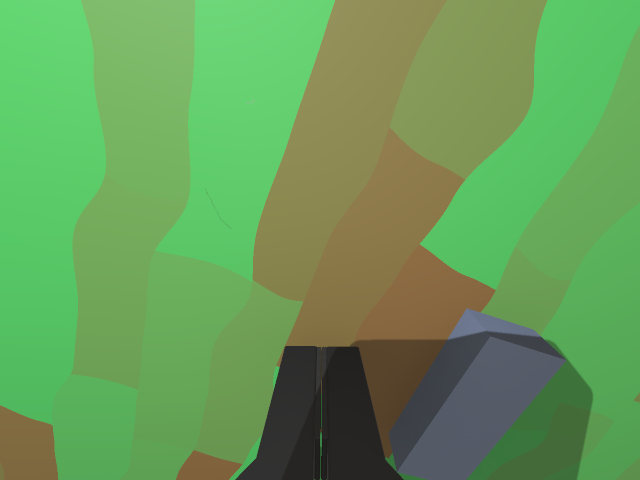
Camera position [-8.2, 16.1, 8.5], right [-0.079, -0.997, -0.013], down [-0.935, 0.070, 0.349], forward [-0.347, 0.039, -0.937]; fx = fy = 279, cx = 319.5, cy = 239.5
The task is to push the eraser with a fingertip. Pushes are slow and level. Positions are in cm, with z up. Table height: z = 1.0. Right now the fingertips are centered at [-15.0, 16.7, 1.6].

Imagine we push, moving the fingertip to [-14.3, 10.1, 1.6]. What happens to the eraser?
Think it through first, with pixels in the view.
The push goes from [321, 365] to [540, 338].
In the view, it goes mostly right.
The center of mass is at [463, 402].
The push's line passes above the center of mass.
Pushing right, above the center of mass, turns it clockwise.
Answer: It slides, and turns clockwise by about 40° (seen from above).
